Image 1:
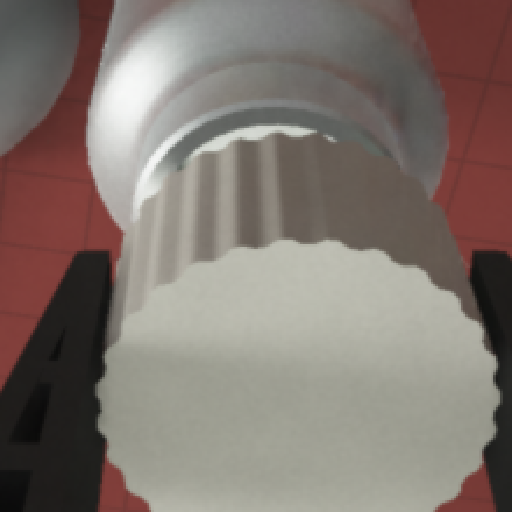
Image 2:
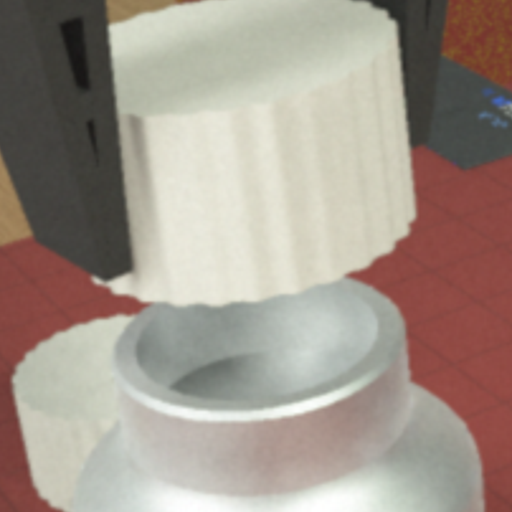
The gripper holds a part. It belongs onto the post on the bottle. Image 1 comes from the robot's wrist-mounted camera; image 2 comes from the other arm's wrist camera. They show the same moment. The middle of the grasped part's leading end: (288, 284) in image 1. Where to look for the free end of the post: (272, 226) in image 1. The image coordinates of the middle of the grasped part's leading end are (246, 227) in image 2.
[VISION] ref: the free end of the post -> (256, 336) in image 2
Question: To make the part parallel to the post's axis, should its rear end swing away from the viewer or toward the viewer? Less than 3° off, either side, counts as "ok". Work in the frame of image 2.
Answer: ok
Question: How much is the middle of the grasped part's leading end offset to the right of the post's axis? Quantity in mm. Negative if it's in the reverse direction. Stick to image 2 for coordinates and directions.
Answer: 0.6
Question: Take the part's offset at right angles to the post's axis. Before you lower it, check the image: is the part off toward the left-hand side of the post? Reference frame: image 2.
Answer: No
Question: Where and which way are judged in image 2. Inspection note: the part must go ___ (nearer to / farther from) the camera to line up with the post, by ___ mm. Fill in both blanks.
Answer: Nearer to, 2.0 mm
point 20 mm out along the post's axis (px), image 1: (276, 309)
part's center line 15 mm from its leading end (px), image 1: (293, 352)
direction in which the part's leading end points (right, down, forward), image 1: [0.00, -0.42, 0.91]
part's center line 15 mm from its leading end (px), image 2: (231, 126)
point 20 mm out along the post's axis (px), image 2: (239, 210)
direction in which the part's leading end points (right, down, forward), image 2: [0.14, 0.86, 0.49]
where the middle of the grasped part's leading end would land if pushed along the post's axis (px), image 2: (259, 328)
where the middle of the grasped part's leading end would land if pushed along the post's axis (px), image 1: (283, 218)
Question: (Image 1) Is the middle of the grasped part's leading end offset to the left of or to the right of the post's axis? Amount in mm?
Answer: 1.8 mm right
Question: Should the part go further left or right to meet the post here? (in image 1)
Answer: left
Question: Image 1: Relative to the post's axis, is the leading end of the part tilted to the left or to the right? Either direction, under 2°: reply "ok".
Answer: ok
